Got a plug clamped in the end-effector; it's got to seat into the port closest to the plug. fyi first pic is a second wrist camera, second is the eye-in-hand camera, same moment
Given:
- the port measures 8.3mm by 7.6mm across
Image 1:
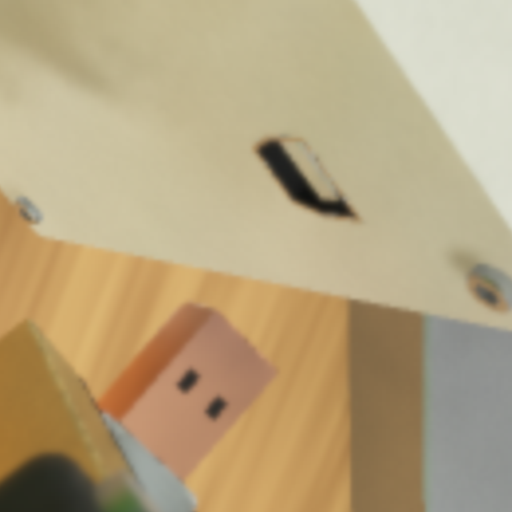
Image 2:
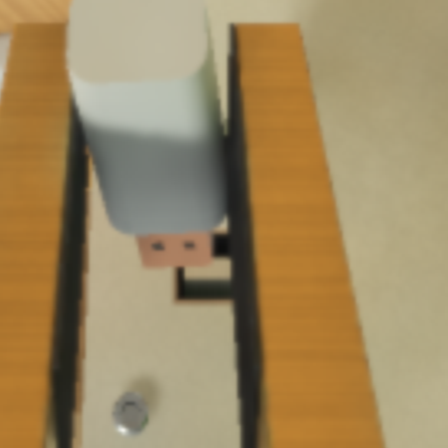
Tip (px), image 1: (225, 332)
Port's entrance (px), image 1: (301, 177)
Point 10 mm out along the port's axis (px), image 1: (216, 263)
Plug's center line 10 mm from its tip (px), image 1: (144, 425)
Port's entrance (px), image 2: (210, 265)
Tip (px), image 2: (177, 234)
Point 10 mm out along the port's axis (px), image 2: (212, 232)
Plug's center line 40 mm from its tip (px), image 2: (140, 48)
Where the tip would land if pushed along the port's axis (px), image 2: (176, 279)
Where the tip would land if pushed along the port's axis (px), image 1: (340, 216)

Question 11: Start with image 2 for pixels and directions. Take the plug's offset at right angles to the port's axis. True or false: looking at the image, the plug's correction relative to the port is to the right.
True

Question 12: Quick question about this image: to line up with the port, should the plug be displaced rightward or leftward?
It should be displaced rightward.

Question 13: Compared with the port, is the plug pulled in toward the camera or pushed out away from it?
Pulled in

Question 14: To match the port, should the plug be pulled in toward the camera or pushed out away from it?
Pushed out

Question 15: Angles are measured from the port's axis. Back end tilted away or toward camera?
away

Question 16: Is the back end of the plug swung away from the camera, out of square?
Yes

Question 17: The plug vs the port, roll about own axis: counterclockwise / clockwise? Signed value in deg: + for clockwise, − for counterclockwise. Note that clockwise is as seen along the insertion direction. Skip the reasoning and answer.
0

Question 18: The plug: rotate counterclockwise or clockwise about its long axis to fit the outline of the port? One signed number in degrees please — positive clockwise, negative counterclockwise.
0
